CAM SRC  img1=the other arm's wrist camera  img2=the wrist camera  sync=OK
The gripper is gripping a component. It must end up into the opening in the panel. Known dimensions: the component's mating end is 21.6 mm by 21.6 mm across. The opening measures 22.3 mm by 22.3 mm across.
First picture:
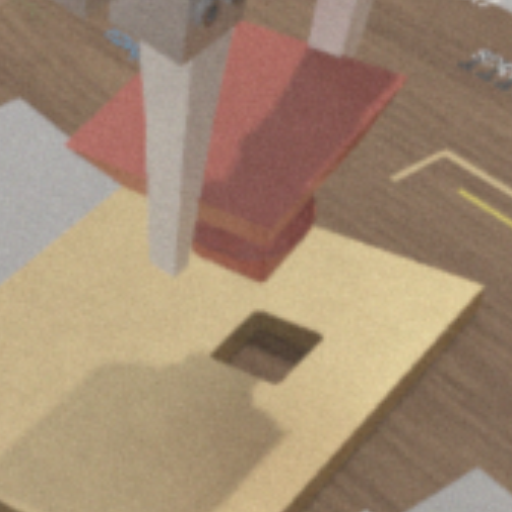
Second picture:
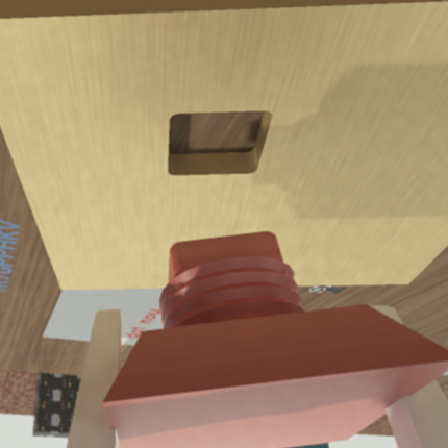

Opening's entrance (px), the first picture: (266, 345)
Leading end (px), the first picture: (252, 242)
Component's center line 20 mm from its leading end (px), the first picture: (243, 171)
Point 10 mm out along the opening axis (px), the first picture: (264, 314)
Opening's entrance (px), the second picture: (216, 145)
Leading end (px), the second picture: (217, 262)
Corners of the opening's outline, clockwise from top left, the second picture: (169, 113), (274, 110), (256, 173), (167, 175)
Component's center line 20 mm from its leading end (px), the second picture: (236, 348)
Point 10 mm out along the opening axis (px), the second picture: (219, 181)
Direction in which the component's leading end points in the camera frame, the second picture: [-0.11, -0.87, 0.48]
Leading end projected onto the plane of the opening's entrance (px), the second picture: (208, 153)
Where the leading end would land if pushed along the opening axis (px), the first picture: (261, 339)

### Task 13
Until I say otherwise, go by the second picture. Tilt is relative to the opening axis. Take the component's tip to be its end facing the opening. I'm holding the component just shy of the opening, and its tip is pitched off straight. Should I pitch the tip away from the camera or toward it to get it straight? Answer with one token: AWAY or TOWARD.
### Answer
TOWARD

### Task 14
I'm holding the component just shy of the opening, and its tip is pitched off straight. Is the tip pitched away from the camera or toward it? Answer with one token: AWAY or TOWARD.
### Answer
AWAY

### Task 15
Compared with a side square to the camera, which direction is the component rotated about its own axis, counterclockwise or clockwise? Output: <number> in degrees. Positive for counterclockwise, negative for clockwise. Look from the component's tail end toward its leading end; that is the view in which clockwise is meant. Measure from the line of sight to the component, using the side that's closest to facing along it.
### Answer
-11.8

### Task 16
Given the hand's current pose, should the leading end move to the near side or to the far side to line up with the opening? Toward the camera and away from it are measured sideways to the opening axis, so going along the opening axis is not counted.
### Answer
Near side

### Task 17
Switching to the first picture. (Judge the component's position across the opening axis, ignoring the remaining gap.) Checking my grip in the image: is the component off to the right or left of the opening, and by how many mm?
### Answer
Left, 1.3 mm

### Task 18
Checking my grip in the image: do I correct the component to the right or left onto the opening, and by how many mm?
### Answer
Right, 1.3 mm

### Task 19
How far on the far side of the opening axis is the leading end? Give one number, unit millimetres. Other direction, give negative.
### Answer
2.9

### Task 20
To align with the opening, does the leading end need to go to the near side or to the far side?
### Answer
Near side
